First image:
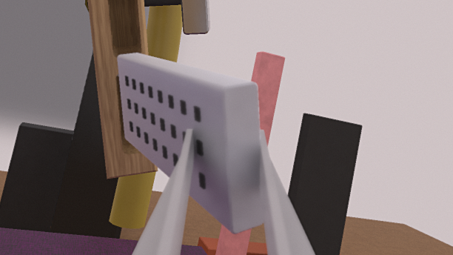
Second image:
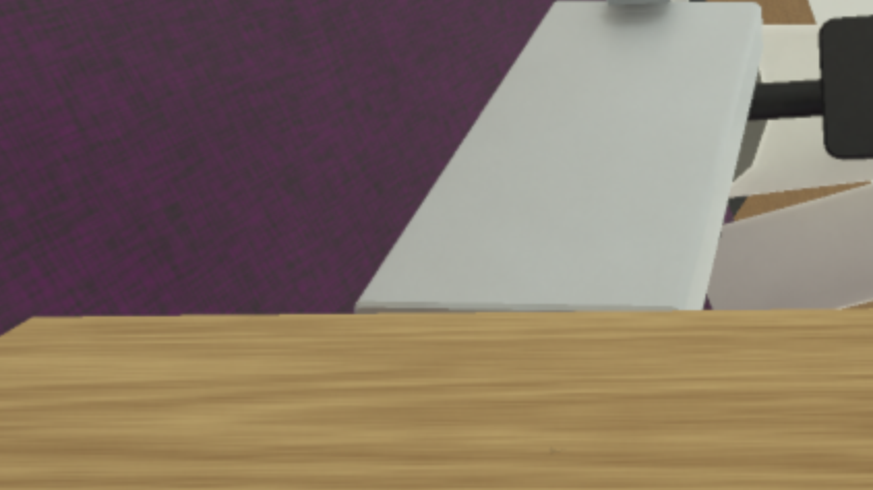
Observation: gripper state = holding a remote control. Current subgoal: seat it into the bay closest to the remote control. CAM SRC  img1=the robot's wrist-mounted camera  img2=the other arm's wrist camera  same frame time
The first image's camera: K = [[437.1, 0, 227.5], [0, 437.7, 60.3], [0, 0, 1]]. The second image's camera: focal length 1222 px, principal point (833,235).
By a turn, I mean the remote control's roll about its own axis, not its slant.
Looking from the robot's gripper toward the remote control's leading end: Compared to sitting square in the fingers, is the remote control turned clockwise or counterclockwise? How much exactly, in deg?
Counterclockwise, 5°
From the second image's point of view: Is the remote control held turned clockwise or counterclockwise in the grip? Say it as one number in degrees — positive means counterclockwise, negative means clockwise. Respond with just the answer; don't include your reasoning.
-5
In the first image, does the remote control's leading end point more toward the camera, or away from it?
Away
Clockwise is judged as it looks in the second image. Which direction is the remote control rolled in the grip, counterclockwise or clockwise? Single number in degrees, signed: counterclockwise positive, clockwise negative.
-5
